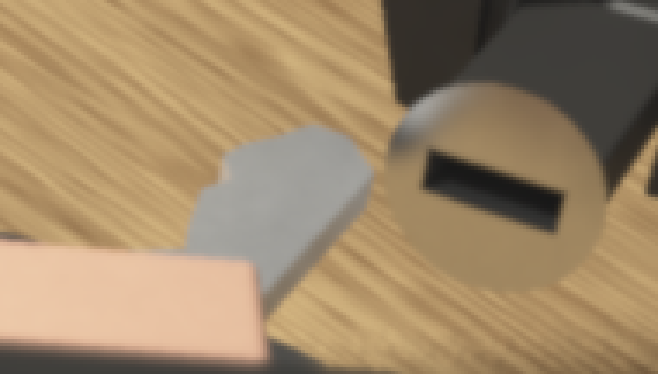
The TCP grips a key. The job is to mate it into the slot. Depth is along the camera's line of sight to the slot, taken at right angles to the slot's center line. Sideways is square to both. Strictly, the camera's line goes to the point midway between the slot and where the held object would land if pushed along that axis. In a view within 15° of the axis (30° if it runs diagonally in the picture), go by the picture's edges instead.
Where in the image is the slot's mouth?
[491, 190]
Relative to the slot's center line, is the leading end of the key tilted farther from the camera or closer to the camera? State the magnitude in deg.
0°
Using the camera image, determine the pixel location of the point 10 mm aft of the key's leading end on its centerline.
[261, 215]
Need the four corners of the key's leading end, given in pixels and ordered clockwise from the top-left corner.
[313, 123], [349, 136], [342, 171], [306, 158]
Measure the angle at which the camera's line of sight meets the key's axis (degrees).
35°
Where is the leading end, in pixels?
[327, 147]
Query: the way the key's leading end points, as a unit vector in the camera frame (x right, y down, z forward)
[0.50, -0.53, 0.69]
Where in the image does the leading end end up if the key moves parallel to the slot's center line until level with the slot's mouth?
[333, 142]
